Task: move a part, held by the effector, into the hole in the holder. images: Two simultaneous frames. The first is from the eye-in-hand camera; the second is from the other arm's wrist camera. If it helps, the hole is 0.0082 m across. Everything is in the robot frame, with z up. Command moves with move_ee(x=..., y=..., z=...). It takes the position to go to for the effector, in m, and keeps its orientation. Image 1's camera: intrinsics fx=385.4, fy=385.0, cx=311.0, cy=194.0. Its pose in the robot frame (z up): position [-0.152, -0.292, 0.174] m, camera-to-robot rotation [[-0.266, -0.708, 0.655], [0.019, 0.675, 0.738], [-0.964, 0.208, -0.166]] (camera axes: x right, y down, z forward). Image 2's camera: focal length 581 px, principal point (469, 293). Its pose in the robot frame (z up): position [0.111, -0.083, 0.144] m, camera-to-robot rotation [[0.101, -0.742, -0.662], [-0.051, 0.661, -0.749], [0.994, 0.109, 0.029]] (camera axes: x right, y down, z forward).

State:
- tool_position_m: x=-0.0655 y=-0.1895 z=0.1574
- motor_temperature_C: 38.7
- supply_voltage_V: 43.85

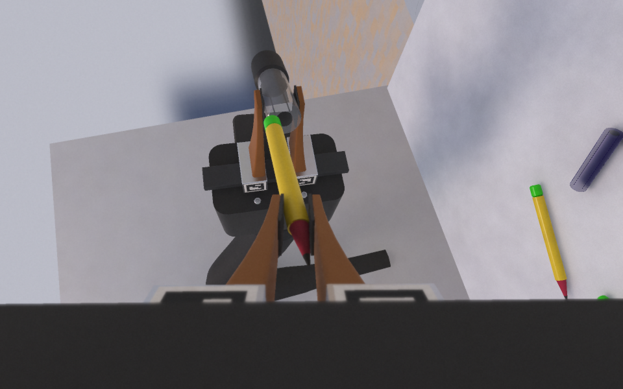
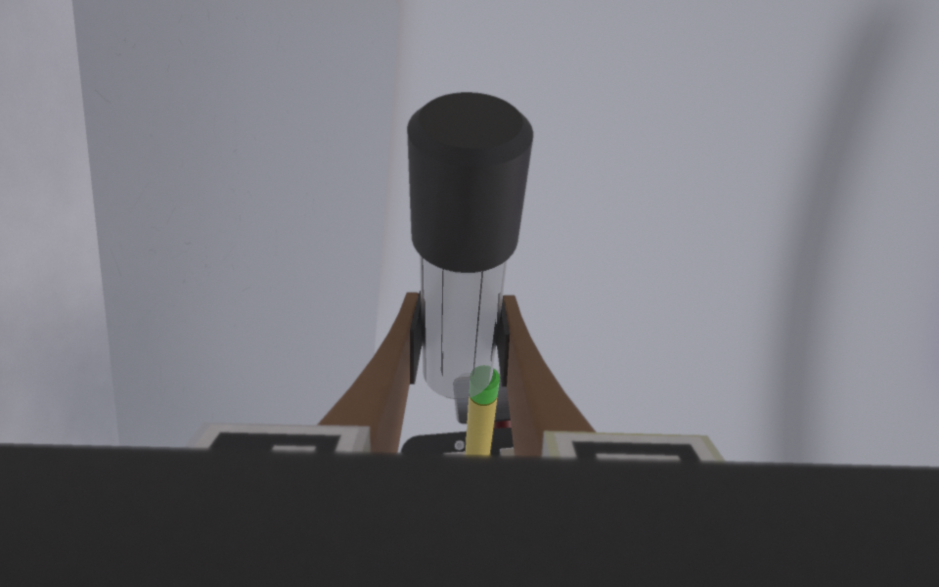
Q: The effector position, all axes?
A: x=-0.0655 y=-0.1895 z=0.1574
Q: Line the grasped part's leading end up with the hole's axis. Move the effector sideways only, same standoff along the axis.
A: move_ee(x=-0.0663, y=-0.1853, z=0.1504)
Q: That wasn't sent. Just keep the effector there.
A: move_ee(x=-0.0655, y=-0.1895, z=0.1574)
